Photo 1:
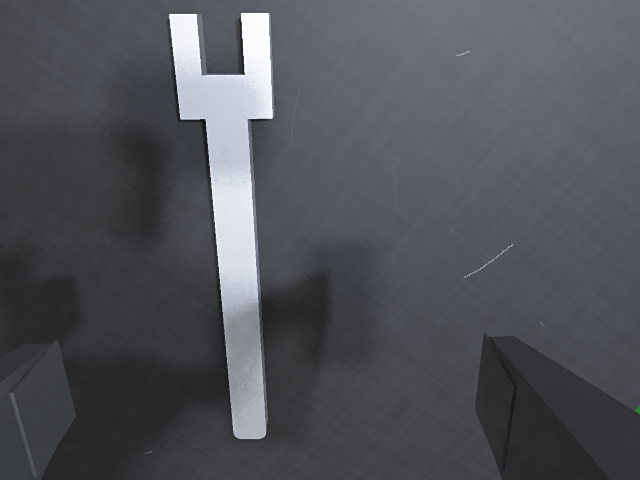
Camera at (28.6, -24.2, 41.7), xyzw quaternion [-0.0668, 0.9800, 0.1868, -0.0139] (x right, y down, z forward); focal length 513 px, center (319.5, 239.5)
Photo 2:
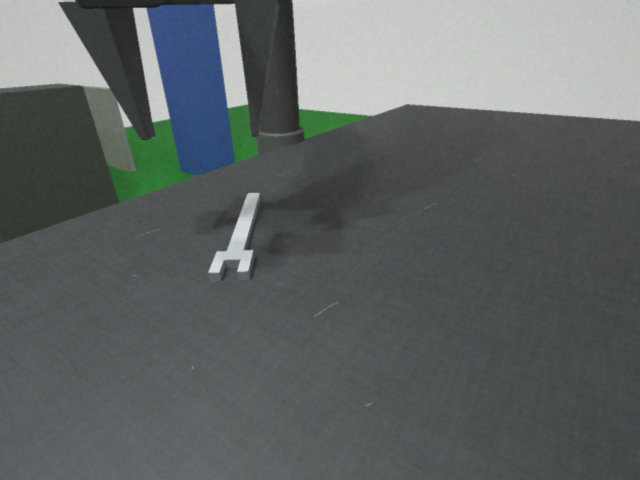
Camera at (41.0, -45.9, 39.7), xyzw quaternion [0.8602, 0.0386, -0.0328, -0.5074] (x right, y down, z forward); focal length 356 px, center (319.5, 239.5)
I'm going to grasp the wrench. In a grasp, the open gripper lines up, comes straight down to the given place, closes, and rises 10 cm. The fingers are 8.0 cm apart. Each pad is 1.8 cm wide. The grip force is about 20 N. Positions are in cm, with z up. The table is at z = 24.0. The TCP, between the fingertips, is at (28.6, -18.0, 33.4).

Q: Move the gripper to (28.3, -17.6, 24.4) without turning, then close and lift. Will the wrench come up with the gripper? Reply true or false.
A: true

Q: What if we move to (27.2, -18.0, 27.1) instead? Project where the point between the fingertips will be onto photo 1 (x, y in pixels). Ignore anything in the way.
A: (334, 255)

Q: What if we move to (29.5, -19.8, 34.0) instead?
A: (230, 307)
